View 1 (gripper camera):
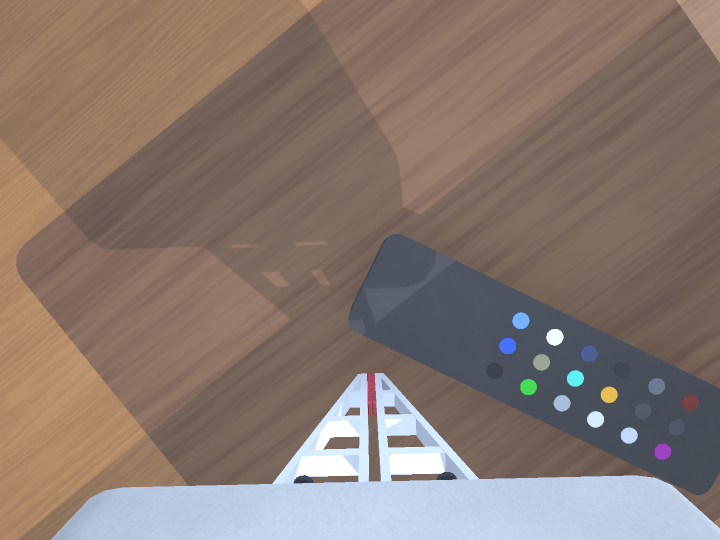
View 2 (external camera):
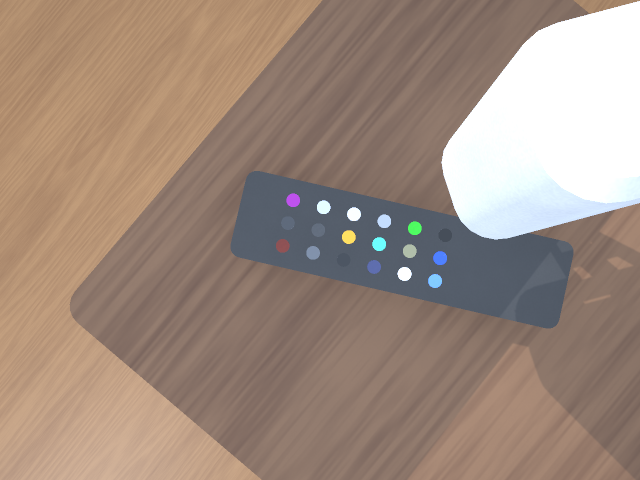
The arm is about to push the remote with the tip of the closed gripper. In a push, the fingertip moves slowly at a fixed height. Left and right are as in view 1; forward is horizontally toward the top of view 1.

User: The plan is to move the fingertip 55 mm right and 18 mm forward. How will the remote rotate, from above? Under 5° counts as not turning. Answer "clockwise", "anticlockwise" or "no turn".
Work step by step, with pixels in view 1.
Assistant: The push goes from (371, 379) to (489, 341).
In view 1, it goes mostly right.
The center of mass is at (538, 359). Projected to the push's height, it's at (534, 356).
The push's line passes above the center of mass.
Pushing right, above the center of mass, turns it clockwise.
Answer: clockwise

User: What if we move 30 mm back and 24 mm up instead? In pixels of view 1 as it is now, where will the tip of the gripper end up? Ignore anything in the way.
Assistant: (371, 476)

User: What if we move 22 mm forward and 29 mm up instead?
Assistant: (372, 351)

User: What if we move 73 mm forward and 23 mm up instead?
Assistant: (372, 217)

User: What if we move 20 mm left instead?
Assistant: (329, 378)

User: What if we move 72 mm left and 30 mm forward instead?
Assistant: (218, 316)

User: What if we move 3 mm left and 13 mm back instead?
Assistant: (365, 405)
